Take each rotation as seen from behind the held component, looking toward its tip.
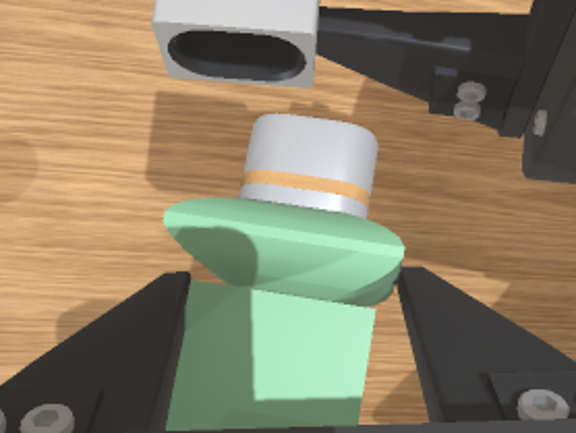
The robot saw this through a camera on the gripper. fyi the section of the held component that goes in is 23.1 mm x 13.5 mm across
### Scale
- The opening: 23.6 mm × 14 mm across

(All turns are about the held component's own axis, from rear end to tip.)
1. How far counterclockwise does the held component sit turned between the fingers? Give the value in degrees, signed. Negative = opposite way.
5
